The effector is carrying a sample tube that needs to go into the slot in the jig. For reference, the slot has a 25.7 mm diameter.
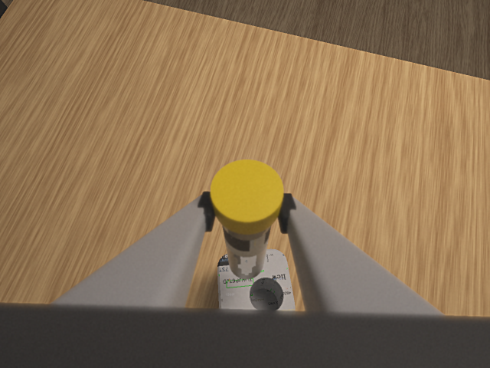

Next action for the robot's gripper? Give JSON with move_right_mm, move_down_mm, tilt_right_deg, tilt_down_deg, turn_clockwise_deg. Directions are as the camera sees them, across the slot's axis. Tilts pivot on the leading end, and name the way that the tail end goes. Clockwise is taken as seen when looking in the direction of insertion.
{"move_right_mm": 15.2, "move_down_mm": 11.9, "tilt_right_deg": 0, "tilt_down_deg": 0, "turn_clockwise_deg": 0}
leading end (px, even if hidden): (246, 261)
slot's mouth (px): (266, 294)
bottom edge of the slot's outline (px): (267, 313)
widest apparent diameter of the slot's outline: 36 px
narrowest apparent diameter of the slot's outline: 34 px
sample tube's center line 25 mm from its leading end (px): (246, 248)
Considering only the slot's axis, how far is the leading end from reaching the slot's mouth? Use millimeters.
Can't tell exactly when looking along the axis: probably 31 to 54 mm. A look from the side would settle it.
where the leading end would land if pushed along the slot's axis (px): (246, 278)
